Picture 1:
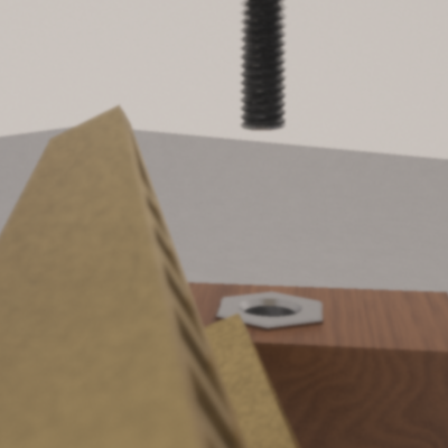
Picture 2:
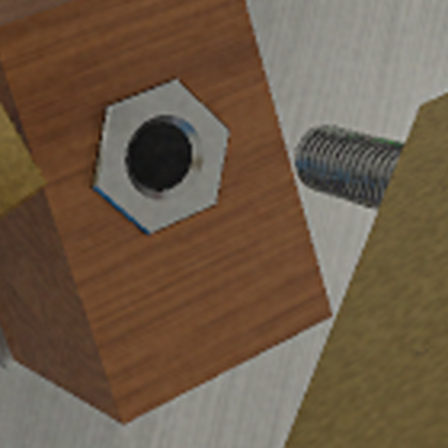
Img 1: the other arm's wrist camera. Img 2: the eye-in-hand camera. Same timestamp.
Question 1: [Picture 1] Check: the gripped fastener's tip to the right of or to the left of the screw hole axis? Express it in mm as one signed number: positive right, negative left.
-2

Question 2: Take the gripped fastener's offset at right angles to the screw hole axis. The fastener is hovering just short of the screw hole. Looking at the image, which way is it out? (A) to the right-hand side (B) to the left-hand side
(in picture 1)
B

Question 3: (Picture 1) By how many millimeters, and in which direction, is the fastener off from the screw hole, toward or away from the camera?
5 mm away from the camera

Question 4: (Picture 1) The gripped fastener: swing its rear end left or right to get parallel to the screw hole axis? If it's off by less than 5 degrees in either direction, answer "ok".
ok

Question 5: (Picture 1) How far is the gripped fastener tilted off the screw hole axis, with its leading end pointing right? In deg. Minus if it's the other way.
1

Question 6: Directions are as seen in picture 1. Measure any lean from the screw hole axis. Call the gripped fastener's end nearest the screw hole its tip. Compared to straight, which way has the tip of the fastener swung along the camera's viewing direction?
Away from the camera

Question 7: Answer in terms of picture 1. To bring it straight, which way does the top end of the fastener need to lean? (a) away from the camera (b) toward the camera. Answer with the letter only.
a

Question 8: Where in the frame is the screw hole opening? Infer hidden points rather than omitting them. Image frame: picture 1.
[269, 307]

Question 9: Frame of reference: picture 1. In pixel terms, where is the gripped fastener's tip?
[262, 126]

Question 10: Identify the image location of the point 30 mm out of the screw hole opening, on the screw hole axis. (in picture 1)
[273, 136]

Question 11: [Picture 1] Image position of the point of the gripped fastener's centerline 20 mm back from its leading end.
[263, 8]

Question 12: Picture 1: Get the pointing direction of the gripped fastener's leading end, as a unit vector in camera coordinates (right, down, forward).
[0.04, 0.96, 0.28]

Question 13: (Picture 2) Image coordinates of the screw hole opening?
[165, 157]

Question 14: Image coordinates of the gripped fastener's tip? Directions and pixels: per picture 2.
[322, 157]

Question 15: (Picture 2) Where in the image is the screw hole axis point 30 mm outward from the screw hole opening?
[285, 190]

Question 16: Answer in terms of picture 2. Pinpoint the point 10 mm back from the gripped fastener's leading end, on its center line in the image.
[366, 170]

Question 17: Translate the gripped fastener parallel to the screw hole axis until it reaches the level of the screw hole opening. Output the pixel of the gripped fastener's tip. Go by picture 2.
[195, 128]

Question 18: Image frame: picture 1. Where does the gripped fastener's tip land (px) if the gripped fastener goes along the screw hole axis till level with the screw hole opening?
[259, 298]

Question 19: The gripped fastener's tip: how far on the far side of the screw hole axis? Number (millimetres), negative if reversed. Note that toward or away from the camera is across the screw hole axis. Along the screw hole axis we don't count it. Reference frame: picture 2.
3

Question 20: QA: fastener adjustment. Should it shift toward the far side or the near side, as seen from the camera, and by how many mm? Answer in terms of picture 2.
Near side, 3 mm

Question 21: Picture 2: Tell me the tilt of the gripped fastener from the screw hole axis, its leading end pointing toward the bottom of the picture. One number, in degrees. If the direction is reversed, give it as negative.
-1
